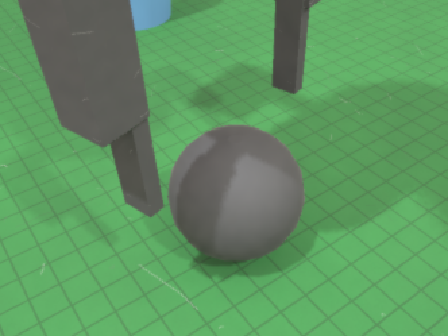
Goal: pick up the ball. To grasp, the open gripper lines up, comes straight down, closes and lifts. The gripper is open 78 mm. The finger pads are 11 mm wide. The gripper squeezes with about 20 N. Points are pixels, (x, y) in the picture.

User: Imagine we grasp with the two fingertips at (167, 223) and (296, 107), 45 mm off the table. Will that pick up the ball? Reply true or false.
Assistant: false
